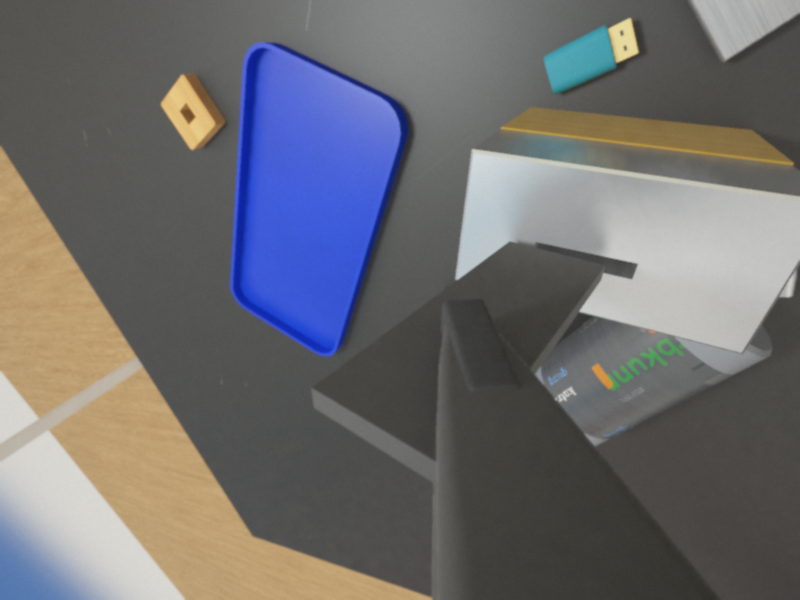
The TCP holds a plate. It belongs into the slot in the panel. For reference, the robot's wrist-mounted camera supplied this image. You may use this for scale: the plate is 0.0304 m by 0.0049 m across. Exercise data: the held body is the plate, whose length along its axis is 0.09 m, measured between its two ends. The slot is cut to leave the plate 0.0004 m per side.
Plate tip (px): [553, 259]
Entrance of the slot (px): [582, 260]
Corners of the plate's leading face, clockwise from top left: [509, 240], [605, 265], [601, 280], [507, 254]
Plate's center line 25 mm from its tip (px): [522, 289]
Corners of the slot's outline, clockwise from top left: [535, 241], [638, 263], [632, 279], [532, 257]
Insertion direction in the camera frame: [0.43, -0.48, 0.77]
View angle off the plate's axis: 27 degrees
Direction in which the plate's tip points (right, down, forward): [0.59, -0.40, 0.70]
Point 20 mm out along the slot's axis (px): [575, 288]
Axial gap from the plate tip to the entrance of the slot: 5.8 mm
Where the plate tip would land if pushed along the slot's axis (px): [556, 252]
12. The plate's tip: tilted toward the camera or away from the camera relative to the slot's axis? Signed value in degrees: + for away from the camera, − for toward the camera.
1
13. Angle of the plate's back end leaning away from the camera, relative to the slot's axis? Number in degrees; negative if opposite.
-1
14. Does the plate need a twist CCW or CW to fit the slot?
It needs a 3° twist CW.
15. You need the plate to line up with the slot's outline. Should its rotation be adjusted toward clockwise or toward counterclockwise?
It should be adjusted toward clockwise.
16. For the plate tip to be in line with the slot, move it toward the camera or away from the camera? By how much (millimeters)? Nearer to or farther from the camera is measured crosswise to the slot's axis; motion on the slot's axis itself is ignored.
0.6 mm away
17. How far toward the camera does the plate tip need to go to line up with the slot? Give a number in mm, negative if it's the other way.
-0.6
